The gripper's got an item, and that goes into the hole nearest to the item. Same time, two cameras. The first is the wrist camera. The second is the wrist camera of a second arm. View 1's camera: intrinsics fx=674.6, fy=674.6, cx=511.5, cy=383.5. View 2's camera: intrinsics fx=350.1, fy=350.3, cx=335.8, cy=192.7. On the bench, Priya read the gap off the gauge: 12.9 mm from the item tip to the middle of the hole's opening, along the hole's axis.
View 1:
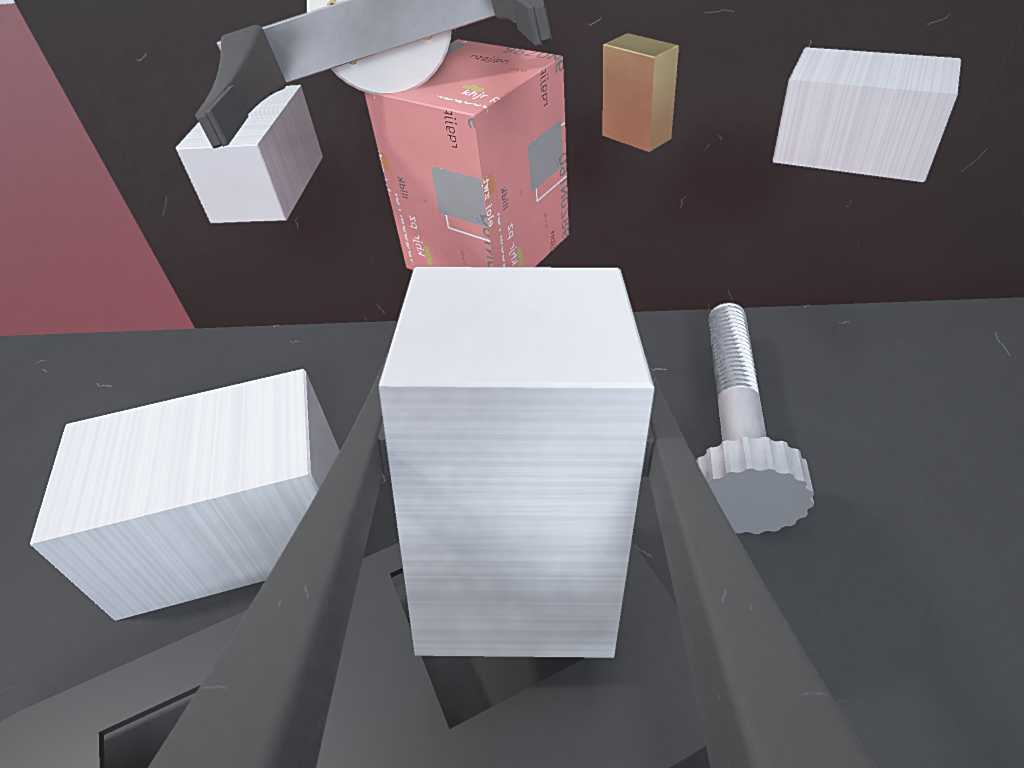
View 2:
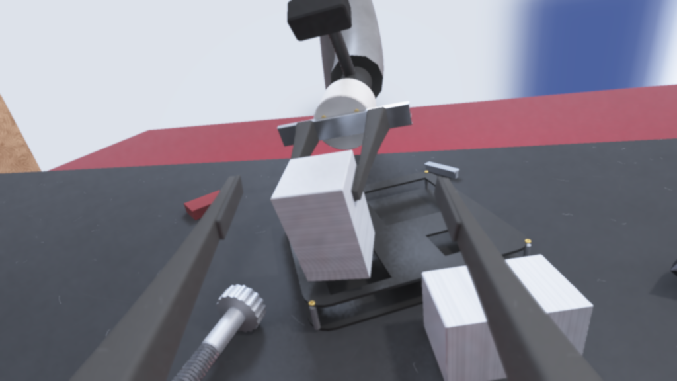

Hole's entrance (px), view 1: (497, 605)
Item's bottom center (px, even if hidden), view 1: (514, 578)
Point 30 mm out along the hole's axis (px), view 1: (485, 553)
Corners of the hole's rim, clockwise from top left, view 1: (389, 573), (535, 507), (617, 641), (449, 729)
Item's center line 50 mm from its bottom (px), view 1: (515, 444)
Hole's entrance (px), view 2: (352, 267)
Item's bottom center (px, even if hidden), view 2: (343, 256)
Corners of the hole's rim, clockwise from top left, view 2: (317, 259), (370, 244), (392, 277), (330, 295)
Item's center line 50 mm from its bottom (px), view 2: (326, 211)
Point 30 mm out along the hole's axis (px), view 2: (348, 238)
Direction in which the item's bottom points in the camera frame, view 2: [0.26, 0.79, 0.55]
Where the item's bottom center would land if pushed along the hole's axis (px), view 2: (344, 268)
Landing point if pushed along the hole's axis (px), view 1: (518, 599)
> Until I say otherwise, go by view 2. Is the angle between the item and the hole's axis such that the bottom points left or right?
Right
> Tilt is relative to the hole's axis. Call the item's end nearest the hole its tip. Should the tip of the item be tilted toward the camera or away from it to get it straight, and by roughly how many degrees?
Toward the camera, 9°
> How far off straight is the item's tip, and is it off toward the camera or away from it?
9°, away from the camera
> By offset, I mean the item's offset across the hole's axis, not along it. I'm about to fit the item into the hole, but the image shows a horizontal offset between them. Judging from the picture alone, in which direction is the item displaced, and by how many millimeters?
Left, 6.6 mm.
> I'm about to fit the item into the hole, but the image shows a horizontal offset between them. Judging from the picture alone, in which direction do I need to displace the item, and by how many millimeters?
Right, 6.6 mm.
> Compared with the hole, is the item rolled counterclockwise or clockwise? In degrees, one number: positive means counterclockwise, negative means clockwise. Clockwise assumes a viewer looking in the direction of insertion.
-25
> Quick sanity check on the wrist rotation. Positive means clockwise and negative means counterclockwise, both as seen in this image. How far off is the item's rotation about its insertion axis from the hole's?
25°
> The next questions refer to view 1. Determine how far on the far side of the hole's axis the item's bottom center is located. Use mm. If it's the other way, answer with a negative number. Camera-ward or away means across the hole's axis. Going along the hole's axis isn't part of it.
0.4
